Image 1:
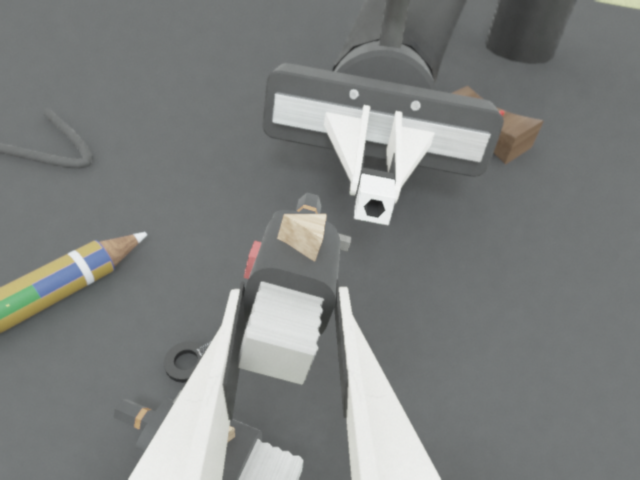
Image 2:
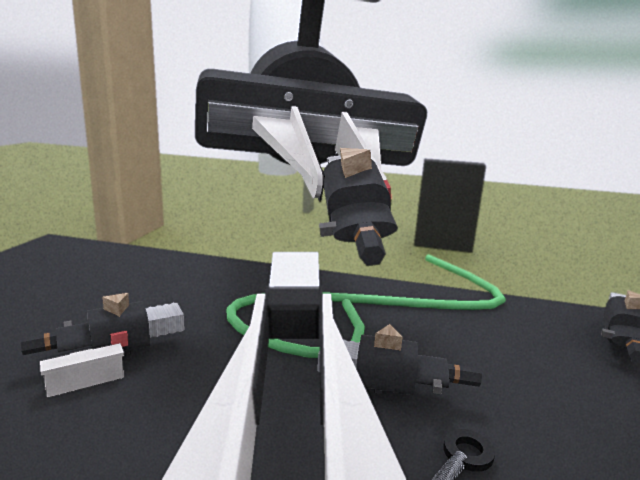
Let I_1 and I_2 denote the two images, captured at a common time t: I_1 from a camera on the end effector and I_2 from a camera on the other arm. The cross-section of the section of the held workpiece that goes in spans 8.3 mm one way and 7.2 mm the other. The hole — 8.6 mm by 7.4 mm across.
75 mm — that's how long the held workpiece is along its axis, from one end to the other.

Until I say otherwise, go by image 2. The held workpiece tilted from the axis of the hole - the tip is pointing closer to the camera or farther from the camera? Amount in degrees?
Closer, 1.6 deg
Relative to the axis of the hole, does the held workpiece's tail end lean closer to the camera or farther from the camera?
Farther
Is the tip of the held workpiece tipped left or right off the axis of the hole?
Right
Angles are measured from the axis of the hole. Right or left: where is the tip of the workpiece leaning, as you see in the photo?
right
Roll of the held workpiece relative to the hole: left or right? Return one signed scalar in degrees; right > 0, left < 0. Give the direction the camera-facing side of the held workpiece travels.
-7.0
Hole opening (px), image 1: (374, 208)
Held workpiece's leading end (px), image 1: (310, 202)
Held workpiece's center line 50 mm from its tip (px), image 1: (291, 289)
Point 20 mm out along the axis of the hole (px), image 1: (373, 235)
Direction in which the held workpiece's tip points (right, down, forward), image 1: [0.09, -0.52, 0.85]
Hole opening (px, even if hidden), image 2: (296, 268)
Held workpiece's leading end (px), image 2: (372, 256)
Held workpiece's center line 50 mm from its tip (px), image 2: (352, 188)
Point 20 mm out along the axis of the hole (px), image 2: (297, 232)
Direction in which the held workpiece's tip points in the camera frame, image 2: [0.05, 0.50, -0.87]
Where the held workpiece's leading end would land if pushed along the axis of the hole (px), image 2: (375, 267)
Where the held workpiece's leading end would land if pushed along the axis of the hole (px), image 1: (312, 195)
